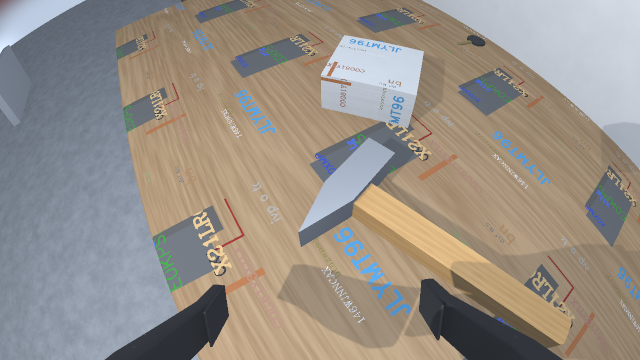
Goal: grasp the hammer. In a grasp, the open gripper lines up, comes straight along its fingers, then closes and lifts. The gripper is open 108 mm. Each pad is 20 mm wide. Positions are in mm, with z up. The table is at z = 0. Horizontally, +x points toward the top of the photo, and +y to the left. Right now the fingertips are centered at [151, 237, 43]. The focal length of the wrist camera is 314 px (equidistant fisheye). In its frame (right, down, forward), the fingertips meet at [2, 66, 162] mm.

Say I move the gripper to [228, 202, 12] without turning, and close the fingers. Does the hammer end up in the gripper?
No.
